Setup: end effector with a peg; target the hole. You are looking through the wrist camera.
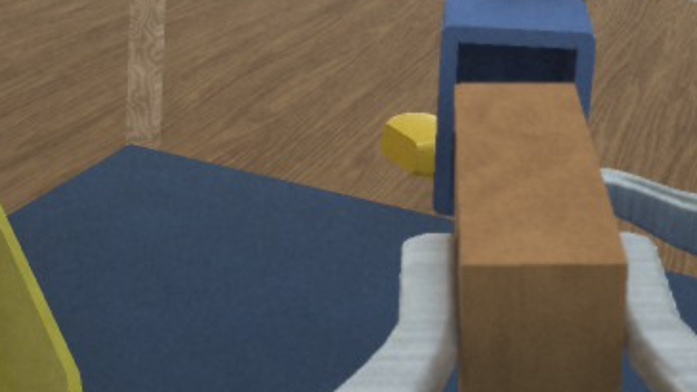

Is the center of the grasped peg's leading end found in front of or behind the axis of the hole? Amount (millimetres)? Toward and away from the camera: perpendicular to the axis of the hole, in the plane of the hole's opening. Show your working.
Tip at [512, 164], hole at [511, 127]
Gap along the axis ≈ 7.0 mm
Pushed straight in, it lands at [511, 144]
Its miss has a component of 16.8 px away from the viewer
Scale that way ≈ 6.2 px/mm
Offset = 16.8 / 6.2 = 2.7 mm
Final answer: 2.7 mm behind
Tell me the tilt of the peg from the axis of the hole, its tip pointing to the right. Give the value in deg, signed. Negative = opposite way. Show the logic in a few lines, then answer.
Tip at [512, 164]
30 mm back along its center line: [528, 276]
If it were straight, that would be at [518, 275]
The difference has a component of 9.4 px to the right
At about 8.51 px/mm, that's 9.4 / 8.51 = 1.1 mm
Its back end leans asin(1.1 / 30) = 2° that way, so its tip points to the left
Final answer: -2
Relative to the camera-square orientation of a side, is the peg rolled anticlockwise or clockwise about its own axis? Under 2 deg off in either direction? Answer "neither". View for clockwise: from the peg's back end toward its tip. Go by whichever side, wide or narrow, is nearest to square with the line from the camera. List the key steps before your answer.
Across its tip, its midline runs from [454, 165] to [570, 164]
Square to the camera, that would run from [454, 172] to [570, 156]
So it's rolled about 8° clockwise
Final answer: Clockwise
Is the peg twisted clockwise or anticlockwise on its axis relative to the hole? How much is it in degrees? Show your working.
Across its tip, its midline runs from [454, 165] to [570, 164]
Matched to the hole, that would run from [454, 162] to [570, 167]
So it's rolled about 3° anticlockwise
Final answer: 3 deg anticlockwise
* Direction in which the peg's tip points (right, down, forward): [0.00, -0.37, 0.93]
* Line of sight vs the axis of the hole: 24 deg
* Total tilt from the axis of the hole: 2 deg
